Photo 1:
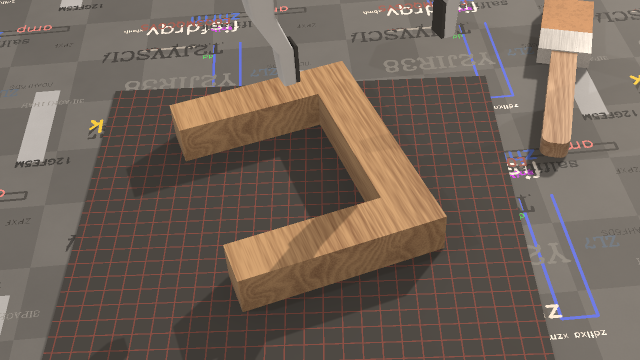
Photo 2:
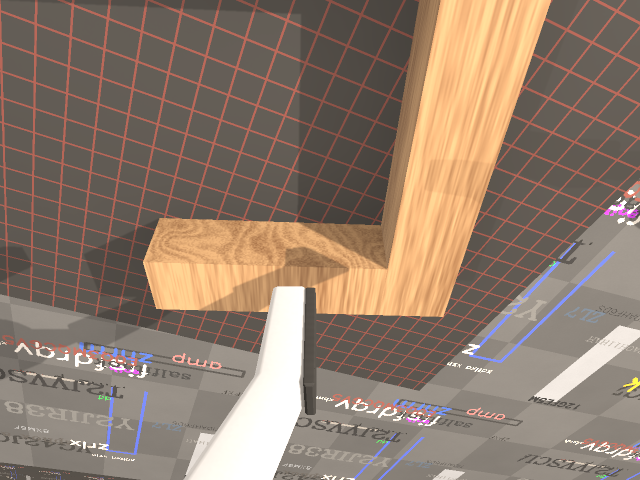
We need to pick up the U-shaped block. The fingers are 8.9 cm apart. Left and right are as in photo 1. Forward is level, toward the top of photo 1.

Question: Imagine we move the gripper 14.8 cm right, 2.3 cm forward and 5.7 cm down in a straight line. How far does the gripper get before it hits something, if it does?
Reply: All the way
